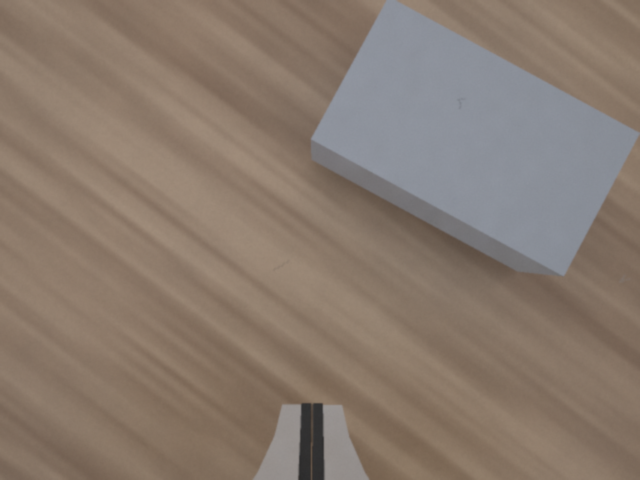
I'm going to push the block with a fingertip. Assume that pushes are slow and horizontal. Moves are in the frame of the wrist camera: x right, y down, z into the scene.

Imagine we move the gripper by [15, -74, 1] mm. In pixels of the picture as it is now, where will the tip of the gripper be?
[388, 53]

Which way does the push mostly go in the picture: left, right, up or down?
up

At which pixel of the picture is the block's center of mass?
[459, 147]

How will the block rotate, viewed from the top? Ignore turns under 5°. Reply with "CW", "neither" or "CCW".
CW
